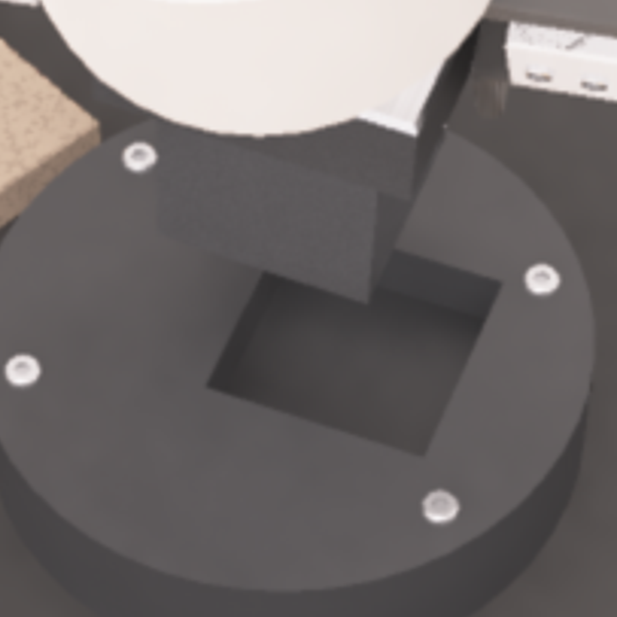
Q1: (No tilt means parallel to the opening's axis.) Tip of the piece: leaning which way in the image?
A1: Left
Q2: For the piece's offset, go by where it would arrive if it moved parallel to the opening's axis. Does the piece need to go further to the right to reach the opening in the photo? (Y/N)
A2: Y
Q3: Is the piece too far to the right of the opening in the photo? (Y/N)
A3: N
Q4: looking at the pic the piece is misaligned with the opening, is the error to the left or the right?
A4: to the left
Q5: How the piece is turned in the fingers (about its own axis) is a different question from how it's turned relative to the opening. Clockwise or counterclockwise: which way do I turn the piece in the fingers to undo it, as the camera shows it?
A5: counterclockwise
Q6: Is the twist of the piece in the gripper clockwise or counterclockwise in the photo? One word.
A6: clockwise
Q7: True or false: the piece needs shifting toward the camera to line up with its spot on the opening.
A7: True
